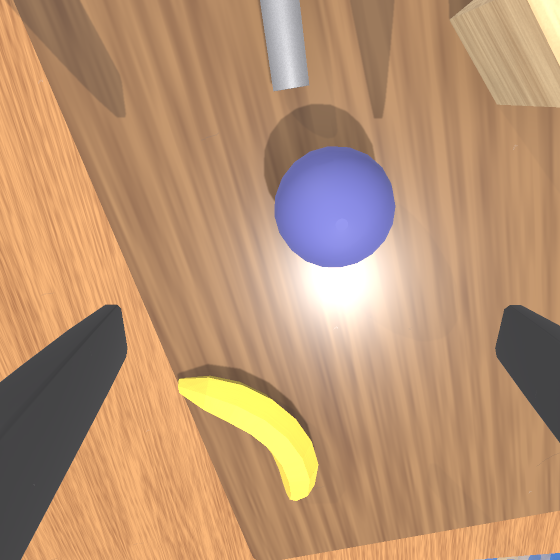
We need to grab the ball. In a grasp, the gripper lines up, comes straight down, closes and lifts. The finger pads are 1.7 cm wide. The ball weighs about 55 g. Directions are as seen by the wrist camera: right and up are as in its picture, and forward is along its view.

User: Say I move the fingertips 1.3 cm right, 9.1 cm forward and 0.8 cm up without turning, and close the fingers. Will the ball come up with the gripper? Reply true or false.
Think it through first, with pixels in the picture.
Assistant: Open fingertips: (216, 291) and (432, 292)
Their height above the table: 3.3 cm
Way in: clear.
Between the pads: nothing. They close 0.6 cm to the side of it.
Answer: false

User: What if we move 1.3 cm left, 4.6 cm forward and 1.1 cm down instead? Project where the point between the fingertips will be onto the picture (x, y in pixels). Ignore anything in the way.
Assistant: (269, 344)

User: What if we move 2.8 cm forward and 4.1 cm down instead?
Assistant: (306, 435)

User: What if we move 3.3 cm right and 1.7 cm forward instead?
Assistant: (410, 323)

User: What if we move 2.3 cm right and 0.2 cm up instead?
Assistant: (394, 323)

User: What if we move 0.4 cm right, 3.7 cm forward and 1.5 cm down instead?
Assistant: (315, 357)

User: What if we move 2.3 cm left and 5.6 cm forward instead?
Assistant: (248, 313)

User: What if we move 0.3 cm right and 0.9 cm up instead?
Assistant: (323, 298)
